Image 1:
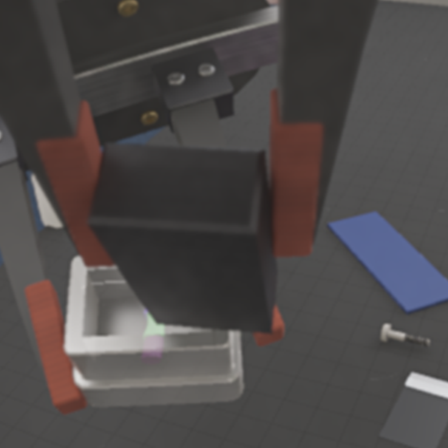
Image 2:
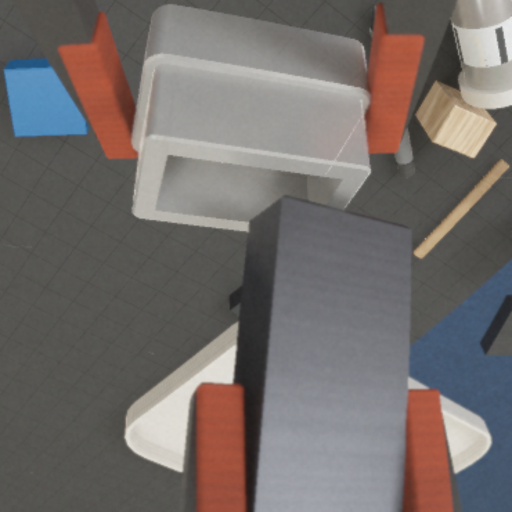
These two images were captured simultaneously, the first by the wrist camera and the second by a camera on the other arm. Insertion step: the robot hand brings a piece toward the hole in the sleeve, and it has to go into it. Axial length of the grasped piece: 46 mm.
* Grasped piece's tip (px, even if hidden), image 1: (217, 300)
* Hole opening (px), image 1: (146, 299)
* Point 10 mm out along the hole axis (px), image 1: (138, 271)
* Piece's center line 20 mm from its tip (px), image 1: (203, 260)
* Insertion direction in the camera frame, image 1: [-0.01, 0.53, 0.85]
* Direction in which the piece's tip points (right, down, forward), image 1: [0.04, 0.36, 0.93]
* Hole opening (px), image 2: (245, 195)
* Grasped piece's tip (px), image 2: (330, 221)
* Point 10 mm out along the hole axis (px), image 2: (244, 258)
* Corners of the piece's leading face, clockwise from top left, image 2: (255, 216), (285, 194), (404, 225), (368, 243)
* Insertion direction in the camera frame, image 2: [-0.04, -0.82, 0.57]
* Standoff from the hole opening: 1.4 mm
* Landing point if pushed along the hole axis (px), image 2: (329, 212)
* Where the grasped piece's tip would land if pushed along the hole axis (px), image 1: (218, 303)

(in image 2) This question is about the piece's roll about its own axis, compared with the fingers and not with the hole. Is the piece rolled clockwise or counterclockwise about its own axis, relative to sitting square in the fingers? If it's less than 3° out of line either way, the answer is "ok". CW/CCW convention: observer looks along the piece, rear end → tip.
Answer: Clockwise

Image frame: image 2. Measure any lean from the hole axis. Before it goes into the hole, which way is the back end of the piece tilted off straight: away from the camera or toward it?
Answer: The back end is tilted 8.9° away from the camera.

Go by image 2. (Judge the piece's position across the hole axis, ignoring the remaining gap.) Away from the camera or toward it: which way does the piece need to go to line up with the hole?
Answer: toward

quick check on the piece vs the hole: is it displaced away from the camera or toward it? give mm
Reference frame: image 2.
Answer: away from the camera, 5.8 mm

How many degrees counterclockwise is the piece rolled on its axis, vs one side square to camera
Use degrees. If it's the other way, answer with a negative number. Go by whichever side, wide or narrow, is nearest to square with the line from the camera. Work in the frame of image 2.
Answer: -27.9

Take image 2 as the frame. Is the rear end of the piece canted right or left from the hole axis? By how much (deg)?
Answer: 6.5° left

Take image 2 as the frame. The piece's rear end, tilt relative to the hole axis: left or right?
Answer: Left

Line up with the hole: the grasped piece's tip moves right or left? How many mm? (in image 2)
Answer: 12.3 mm left

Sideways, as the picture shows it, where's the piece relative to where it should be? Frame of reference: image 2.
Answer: Too far right

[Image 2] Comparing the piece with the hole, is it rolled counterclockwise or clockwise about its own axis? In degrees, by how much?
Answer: 9.3° clockwise

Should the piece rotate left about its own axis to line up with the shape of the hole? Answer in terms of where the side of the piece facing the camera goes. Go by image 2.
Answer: Yes
